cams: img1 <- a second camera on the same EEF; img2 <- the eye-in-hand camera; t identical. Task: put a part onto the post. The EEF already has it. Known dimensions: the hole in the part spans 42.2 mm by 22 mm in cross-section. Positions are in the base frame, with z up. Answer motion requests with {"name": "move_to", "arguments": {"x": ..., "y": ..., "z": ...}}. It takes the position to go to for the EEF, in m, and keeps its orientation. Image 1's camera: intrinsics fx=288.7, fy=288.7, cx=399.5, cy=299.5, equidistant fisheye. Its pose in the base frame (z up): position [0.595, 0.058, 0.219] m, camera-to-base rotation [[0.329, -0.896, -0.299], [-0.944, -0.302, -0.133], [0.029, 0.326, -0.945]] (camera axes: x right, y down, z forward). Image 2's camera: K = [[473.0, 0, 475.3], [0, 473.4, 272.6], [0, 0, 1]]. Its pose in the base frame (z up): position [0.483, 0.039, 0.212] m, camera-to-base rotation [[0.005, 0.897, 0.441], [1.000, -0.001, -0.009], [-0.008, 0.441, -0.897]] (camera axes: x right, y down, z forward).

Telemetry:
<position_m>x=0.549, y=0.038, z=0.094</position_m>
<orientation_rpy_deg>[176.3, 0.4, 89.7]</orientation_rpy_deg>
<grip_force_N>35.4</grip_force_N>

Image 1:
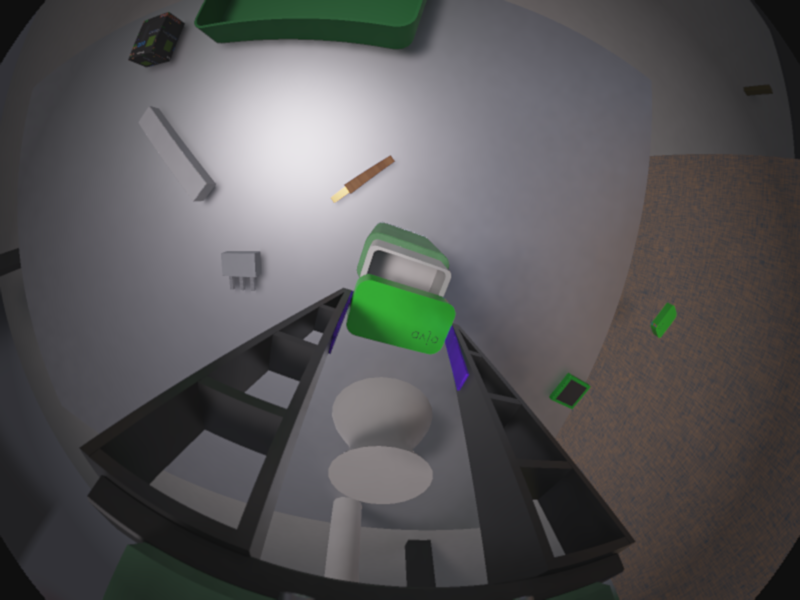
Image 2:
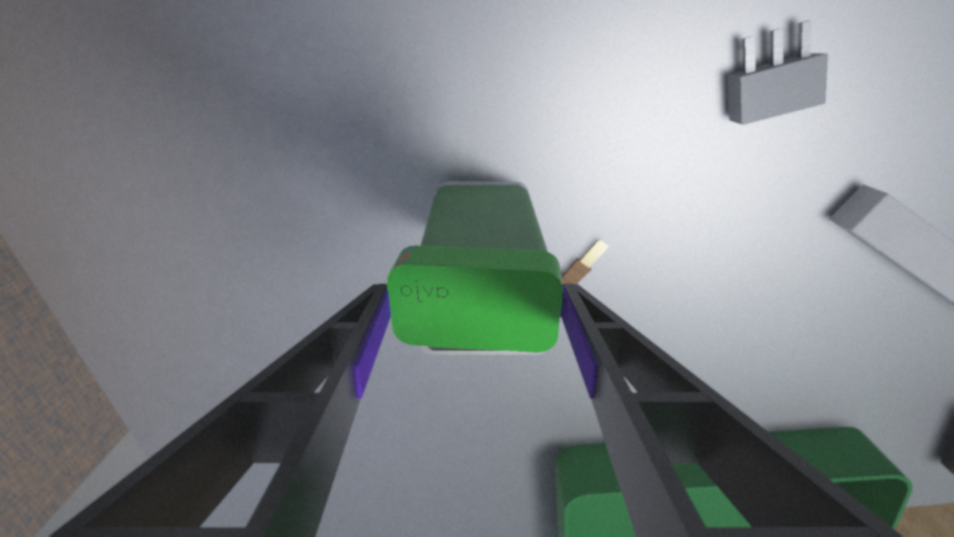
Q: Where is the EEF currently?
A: x=0.549, y=0.038, z=0.094

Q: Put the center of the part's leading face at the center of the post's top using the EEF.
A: {"name": "move_to", "arguments": {"x": 0.564, "y": 0.040, "z": 0.091}}
